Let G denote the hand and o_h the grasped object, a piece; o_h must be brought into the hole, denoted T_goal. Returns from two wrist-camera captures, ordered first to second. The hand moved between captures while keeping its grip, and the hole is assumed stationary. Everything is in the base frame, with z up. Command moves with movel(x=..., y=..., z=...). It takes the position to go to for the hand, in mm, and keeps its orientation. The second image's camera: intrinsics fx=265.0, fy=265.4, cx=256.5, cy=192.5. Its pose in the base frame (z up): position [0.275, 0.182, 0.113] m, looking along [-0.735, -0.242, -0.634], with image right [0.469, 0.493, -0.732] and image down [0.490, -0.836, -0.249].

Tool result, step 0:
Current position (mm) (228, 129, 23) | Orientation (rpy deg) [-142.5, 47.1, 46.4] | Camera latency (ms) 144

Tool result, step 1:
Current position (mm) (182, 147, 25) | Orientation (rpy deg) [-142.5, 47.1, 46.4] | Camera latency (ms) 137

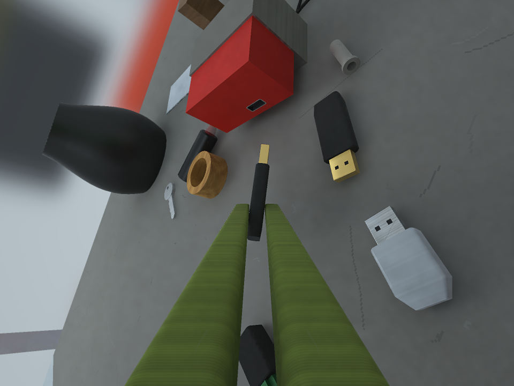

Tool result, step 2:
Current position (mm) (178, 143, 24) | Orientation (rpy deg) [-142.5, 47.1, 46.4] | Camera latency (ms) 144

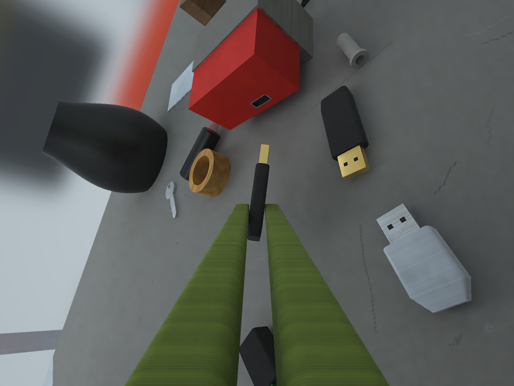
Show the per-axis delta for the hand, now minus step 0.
(-50, 14, 1)
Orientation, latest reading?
[-142.5, 47.1, 46.4]
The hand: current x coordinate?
178
